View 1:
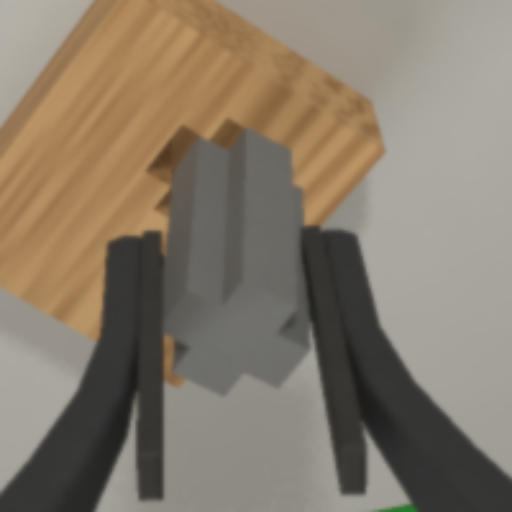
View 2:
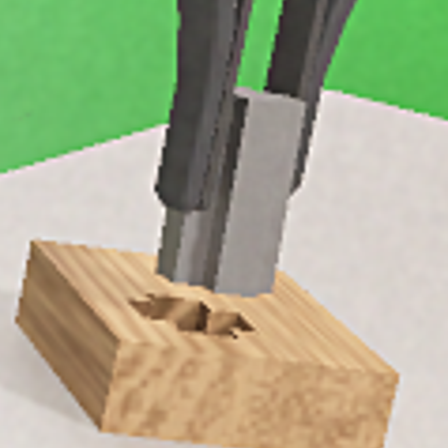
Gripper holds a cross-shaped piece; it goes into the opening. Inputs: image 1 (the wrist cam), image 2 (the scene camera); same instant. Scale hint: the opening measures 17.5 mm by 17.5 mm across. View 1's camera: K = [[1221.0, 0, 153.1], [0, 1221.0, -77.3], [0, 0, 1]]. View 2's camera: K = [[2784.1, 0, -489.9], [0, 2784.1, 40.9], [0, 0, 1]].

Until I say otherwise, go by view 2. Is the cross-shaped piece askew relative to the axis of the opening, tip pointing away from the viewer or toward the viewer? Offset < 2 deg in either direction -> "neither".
Toward

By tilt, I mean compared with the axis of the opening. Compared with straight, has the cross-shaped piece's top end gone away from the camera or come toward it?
Away

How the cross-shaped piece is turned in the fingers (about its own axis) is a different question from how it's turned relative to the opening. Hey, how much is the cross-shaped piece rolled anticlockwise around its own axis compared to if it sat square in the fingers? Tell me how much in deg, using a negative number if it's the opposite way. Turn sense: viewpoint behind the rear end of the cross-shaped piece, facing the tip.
-31

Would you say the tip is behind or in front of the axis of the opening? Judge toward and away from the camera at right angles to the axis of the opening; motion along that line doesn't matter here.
In front

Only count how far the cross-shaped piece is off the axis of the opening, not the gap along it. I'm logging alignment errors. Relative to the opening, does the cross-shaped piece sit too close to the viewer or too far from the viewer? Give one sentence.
It sits too close to the viewer.

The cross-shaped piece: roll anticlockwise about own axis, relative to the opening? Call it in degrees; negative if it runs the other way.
5

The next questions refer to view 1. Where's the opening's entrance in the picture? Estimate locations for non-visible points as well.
(216, 180)

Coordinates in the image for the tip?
(238, 180)

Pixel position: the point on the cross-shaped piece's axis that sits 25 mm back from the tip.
(234, 319)

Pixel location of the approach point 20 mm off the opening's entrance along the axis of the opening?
(219, 272)

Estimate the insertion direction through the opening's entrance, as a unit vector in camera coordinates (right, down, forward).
[0.03, -0.35, 0.94]

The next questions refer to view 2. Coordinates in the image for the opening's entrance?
(191, 315)

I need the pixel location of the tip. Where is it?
(213, 283)

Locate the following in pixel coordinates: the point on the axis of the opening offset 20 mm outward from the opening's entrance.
(218, 185)

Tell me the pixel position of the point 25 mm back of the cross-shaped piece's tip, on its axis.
(243, 114)

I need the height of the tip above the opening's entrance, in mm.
6.6 mm

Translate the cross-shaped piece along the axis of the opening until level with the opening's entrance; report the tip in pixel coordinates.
(203, 326)

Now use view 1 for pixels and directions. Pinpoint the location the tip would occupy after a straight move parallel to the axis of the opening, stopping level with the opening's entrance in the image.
(236, 153)
